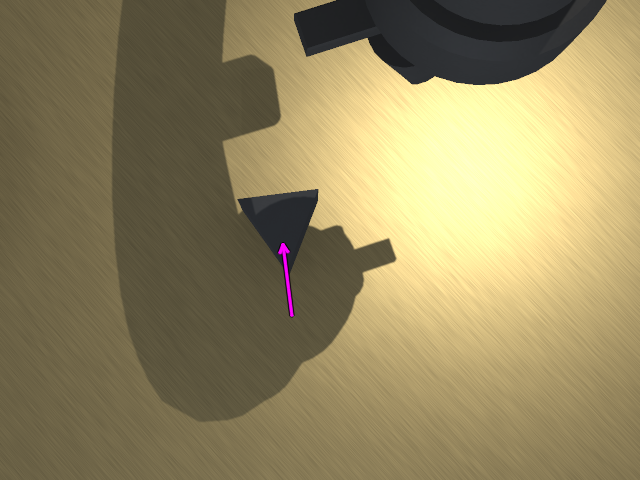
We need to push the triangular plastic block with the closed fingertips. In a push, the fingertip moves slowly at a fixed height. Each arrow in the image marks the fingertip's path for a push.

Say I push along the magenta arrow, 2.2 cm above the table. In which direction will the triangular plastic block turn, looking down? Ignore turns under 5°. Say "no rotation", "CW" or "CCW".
no rotation
